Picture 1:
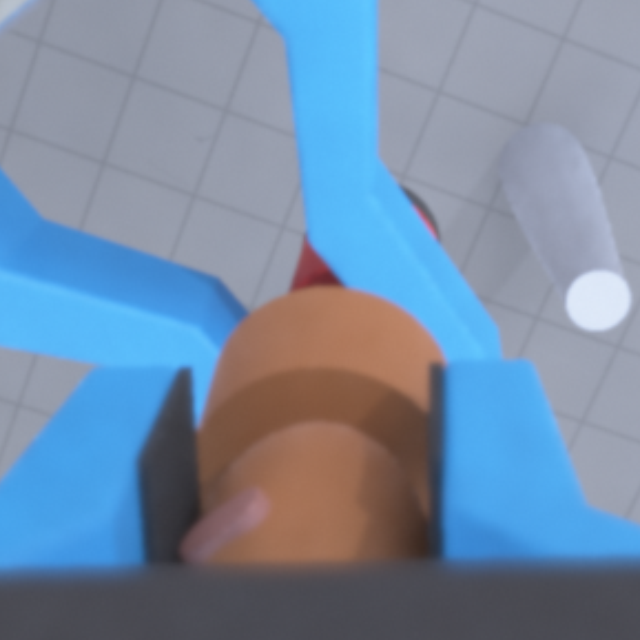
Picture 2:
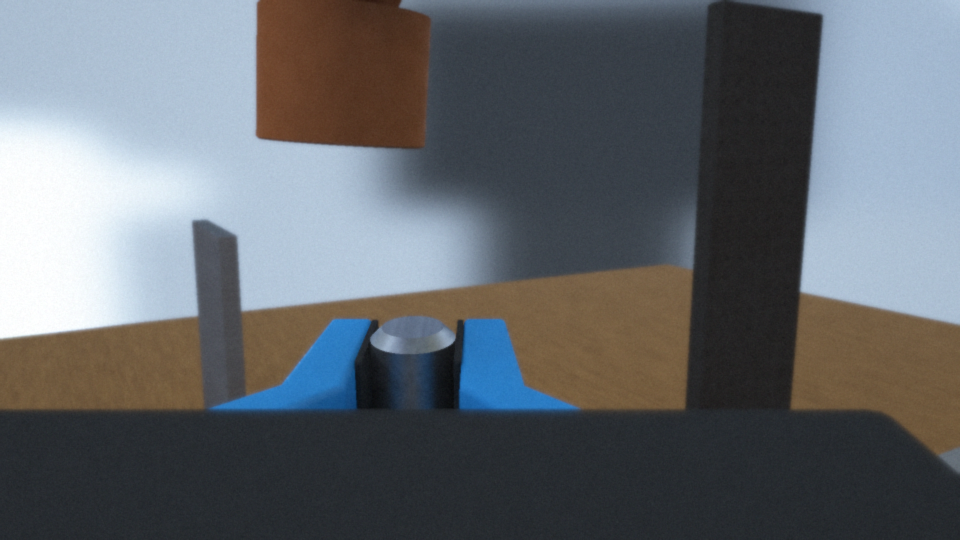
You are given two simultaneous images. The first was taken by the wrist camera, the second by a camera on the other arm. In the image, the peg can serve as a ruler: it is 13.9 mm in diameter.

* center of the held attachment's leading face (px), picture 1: (332, 396)
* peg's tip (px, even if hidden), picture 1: (348, 406)
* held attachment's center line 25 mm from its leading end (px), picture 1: (315, 539)
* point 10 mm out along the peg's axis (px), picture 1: (343, 439)
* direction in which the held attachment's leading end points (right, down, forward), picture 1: [-0.01, -0.38, 0.93]
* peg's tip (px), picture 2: (412, 326)
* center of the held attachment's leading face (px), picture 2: (342, 143)
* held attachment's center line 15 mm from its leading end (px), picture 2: (345, 29)
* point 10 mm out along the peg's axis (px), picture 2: (411, 267)
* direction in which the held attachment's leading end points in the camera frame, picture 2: [-0.07, 0.98, 0.19]
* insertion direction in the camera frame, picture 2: [0.00, 0.96, 0.28]
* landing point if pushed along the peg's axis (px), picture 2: (353, 349)
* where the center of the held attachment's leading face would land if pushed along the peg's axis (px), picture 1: (350, 300)
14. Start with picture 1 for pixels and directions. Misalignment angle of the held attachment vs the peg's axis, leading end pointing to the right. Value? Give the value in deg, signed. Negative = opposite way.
-1
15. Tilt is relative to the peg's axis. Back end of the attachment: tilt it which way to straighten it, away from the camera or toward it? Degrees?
Toward the camera, 6°
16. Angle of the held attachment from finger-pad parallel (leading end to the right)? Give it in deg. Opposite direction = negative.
0
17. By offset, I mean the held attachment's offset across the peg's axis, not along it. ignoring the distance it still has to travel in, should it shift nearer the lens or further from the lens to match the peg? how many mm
further from the lens, 12.5 mm
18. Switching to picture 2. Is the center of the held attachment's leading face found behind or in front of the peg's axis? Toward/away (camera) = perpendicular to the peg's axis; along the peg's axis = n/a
in front
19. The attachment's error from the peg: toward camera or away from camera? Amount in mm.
Toward camera, 8.5 mm.
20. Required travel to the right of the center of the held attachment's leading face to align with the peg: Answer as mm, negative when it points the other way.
9.3
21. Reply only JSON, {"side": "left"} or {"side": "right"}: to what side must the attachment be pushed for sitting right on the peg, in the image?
{"side": "right"}
